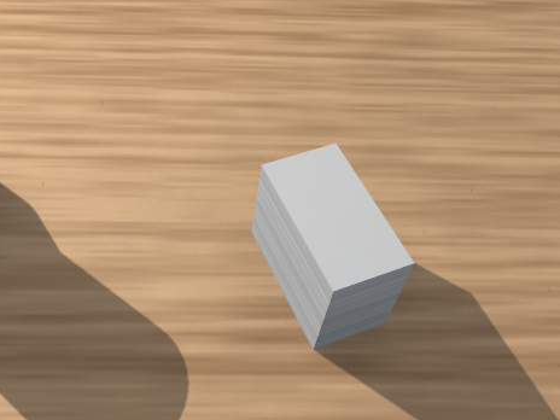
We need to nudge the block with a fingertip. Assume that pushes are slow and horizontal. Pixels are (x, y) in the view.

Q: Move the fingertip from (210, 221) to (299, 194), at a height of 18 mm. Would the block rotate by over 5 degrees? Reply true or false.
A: true
